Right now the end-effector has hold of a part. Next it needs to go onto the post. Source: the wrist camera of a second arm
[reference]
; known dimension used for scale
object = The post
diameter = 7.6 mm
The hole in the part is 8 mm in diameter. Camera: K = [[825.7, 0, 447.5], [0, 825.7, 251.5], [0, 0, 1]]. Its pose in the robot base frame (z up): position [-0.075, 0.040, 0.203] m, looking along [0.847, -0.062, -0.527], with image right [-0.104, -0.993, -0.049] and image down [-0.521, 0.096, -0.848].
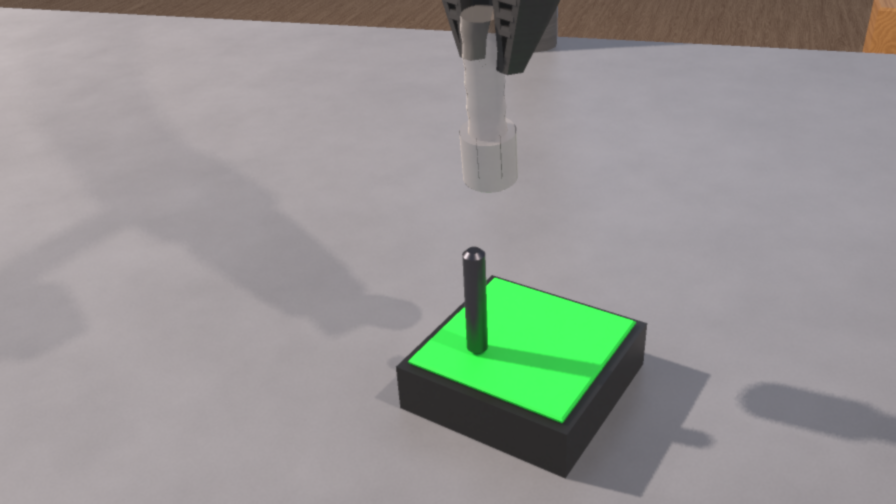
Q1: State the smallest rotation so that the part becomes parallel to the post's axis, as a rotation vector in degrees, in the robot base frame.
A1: [3, 8, 0]

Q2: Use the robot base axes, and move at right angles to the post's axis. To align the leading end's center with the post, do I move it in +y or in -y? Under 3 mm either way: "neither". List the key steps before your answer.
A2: Move right ≈ -6.3 mm, along [-0.12, -0.99, 0.00]
Move away from the camera ≈ -22.9 mm, along [0.99, -0.12, 0.00]
y: -6.3 × -0.99 + -22.9 × -0.12 = 9.0 mm
Final answer: +y

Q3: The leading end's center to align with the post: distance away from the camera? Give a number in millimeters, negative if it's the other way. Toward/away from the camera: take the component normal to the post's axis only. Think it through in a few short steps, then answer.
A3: Leading end at (490, 176), post at (473, 250)
Gap along the axis ≈ 14.7 mm
Pushed straight on, it lands at (491, 214)
Its miss has a component of 34.7 px away from the camera
Scale that way ≈ 1.52 px/mm
Offset = 34.7 / 1.52 = 22.8 mm
Final answer: -22.8

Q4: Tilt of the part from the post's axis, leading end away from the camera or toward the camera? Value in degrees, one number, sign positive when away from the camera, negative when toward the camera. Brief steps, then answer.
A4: Leading end at (490, 176)
50 mm back along its center line: (482, 39)
If it were straight, that would be at (486, 30)
The difference has a component of 7.6 px toward the camera
At about 1.02 px/mm, that's 7.6 / 1.02 = 7.5 mm
Its top leans asin(7.5 / 50) = 9° that way, so its leading end points away from the camera
Final answer: 9

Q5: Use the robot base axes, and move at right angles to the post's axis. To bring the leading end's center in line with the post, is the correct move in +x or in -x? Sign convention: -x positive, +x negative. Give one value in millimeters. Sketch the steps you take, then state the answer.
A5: Move right ≈ -6.3 mm, along [-0.12, -0.99, 0.00]
Move away from the camera ≈ -22.9 mm, along [0.99, -0.12, 0.00]
x: -6.3 × -0.12 + -22.9 × 0.99 = -21.9 mm
Final answer: 21.9

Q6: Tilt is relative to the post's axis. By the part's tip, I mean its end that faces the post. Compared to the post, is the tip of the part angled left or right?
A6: Right.

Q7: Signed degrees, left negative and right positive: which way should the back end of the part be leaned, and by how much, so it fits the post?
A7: +2°

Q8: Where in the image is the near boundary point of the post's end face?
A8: (473, 254)

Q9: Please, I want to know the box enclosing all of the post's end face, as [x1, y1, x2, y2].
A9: [466, 246, 480, 253]

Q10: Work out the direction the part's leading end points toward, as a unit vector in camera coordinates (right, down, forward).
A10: [0.08, 0.76, 0.65]

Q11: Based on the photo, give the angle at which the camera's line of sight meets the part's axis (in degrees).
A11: 55°

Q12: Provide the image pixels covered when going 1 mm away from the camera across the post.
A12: 1.6
